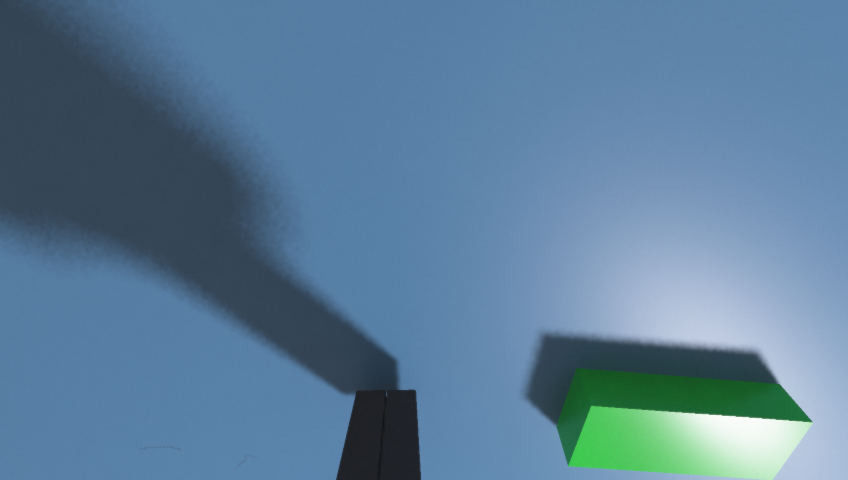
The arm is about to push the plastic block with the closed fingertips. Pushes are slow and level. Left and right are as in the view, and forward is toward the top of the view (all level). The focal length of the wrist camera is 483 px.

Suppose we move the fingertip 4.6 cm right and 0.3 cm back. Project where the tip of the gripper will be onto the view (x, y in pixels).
(583, 416)

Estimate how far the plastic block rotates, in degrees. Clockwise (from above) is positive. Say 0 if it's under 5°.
0
